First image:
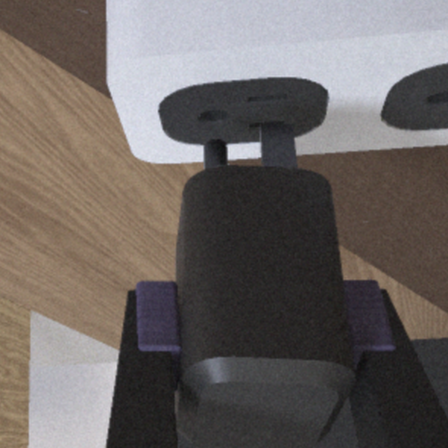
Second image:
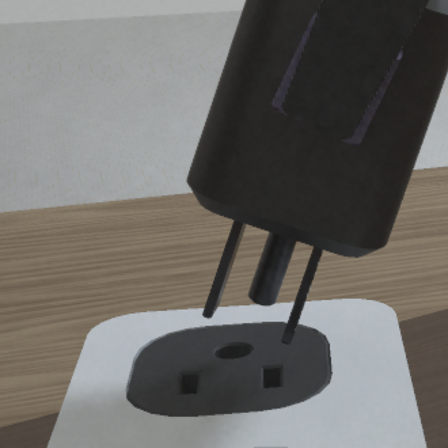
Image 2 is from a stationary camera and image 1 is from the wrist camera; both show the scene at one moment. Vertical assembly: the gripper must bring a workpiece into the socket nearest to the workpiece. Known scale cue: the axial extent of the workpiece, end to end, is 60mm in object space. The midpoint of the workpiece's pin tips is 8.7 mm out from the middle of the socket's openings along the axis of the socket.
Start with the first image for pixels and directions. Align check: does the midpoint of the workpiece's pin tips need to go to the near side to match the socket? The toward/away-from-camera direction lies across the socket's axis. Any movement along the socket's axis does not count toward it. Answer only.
no

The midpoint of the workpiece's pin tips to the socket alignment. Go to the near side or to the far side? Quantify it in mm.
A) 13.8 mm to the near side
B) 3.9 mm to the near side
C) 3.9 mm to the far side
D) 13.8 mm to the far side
C
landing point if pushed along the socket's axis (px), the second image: (256, 364)
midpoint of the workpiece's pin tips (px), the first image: (244, 146)

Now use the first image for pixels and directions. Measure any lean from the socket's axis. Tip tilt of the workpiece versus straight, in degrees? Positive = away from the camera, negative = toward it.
+20°
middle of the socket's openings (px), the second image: (231, 365)
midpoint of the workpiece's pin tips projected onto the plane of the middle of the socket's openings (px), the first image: (243, 106)
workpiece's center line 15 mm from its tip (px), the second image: (284, 227)
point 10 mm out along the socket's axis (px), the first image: (244, 159)
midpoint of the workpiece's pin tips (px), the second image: (254, 313)

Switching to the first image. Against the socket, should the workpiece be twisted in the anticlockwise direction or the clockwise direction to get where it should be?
anticlockwise

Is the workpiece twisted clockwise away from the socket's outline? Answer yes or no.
Yes

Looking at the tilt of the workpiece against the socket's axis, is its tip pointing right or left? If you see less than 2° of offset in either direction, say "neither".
neither

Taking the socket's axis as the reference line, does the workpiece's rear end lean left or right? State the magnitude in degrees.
0°
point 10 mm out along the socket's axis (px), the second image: (229, 306)
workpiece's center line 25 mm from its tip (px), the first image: (250, 247)
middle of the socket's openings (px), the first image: (242, 114)

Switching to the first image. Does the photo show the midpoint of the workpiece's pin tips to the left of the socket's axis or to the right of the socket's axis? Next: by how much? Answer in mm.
0.2 mm right
